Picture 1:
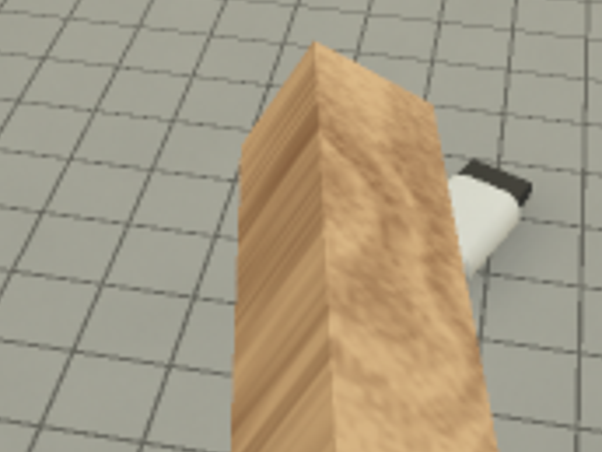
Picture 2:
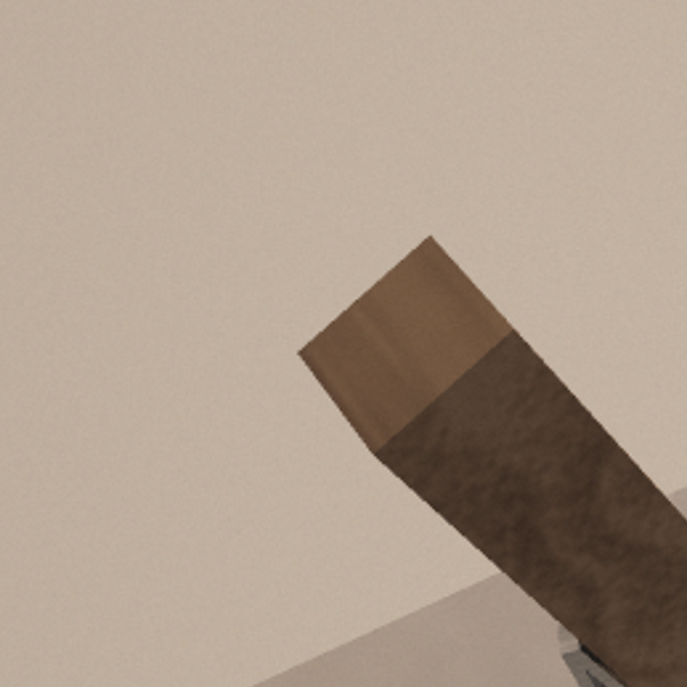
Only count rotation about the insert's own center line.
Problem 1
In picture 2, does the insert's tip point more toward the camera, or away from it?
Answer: toward

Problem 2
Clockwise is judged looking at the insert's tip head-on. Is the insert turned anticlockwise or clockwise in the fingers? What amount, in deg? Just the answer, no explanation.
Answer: anticlockwise, 31°
